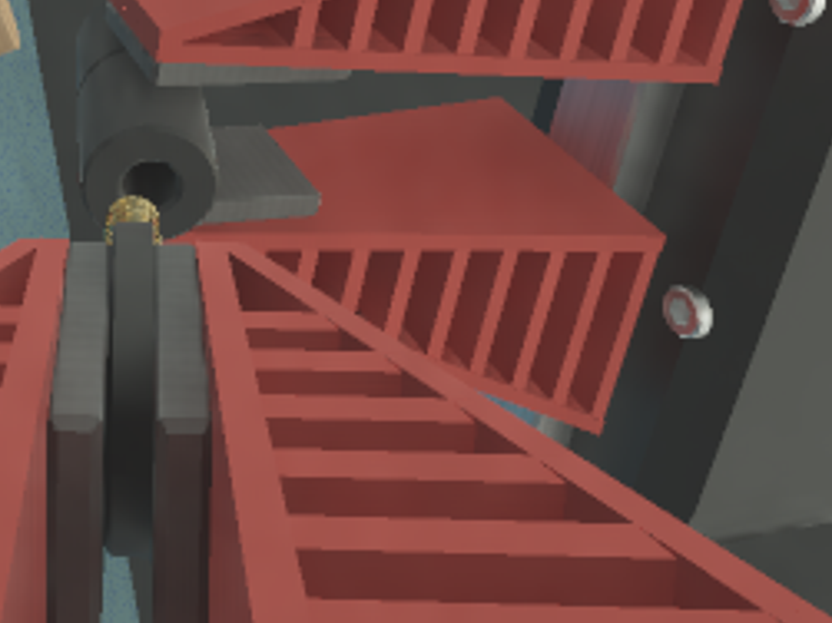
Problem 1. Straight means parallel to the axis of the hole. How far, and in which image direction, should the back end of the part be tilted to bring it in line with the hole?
2° to the right

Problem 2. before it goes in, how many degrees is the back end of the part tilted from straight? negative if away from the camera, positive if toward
+13°

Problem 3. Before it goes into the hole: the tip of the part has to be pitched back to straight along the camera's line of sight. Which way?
Toward the lens

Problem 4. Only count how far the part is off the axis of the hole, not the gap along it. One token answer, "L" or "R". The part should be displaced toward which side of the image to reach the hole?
R

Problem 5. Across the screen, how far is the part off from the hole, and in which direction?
1.6 mm to the left

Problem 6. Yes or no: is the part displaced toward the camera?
Yes
